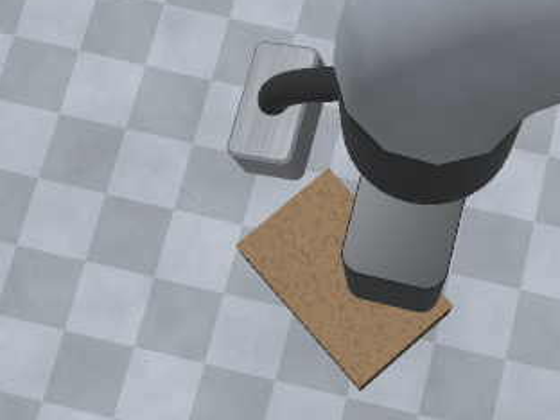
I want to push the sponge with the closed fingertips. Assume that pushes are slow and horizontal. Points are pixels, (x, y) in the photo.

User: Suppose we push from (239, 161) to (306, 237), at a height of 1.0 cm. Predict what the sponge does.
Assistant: It slides along with almost no turn.
